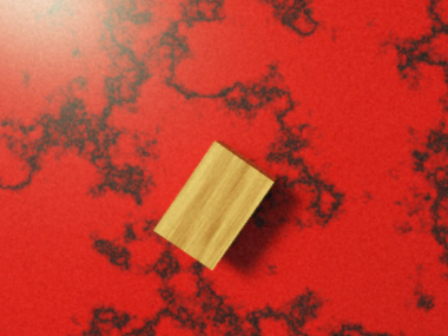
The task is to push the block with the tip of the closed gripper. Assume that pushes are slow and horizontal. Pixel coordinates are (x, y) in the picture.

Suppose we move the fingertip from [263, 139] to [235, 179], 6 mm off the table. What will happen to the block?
It slides along with almost no turn.
